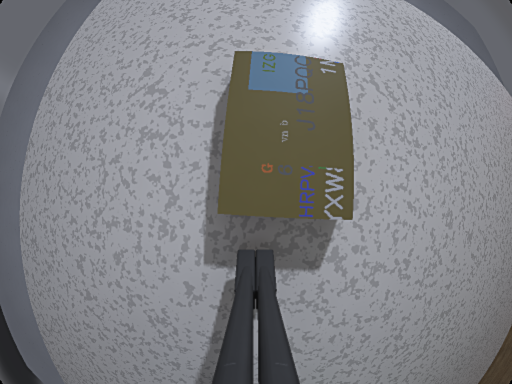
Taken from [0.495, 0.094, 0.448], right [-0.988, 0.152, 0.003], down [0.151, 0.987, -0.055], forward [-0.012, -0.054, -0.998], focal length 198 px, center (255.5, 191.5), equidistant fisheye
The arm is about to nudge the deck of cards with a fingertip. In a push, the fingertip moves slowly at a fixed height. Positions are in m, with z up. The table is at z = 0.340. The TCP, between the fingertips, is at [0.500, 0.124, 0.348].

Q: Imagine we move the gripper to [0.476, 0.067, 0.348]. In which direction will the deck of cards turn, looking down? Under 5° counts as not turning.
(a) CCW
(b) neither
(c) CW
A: b

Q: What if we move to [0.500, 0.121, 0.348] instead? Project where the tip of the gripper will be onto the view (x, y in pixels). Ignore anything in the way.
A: [254, 255]

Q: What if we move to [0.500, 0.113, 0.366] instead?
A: [251, 250]

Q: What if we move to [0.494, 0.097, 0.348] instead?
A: [258, 209]
